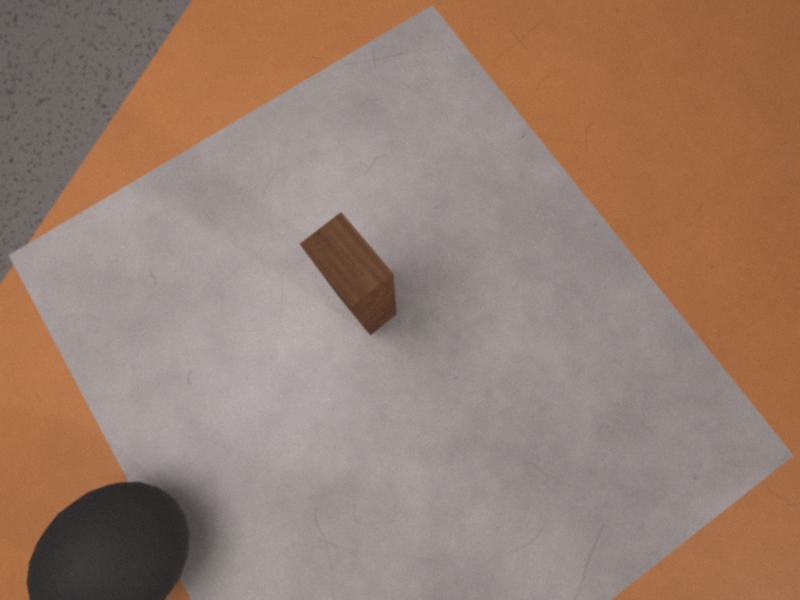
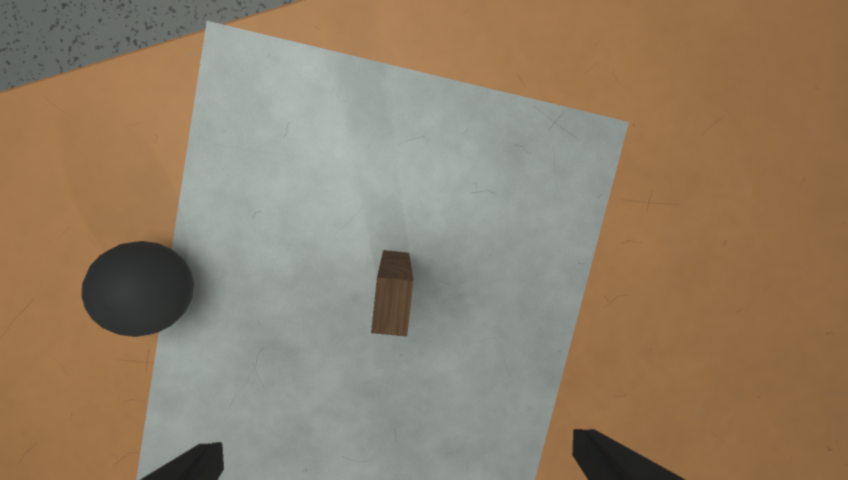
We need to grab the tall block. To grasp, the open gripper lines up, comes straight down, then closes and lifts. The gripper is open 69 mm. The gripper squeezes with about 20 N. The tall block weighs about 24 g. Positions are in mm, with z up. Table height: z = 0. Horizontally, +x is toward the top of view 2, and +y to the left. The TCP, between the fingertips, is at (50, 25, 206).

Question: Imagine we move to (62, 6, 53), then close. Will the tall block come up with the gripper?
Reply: No
